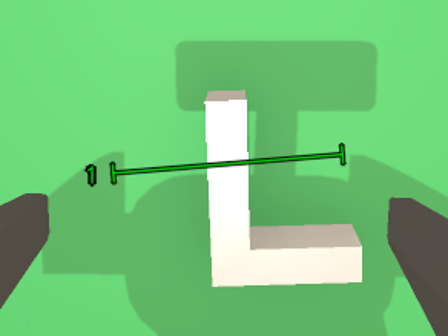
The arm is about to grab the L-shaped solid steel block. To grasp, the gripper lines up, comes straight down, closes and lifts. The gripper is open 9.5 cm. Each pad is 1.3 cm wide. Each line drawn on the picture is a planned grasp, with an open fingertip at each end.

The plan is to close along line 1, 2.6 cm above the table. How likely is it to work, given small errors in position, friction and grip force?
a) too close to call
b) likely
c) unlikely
c
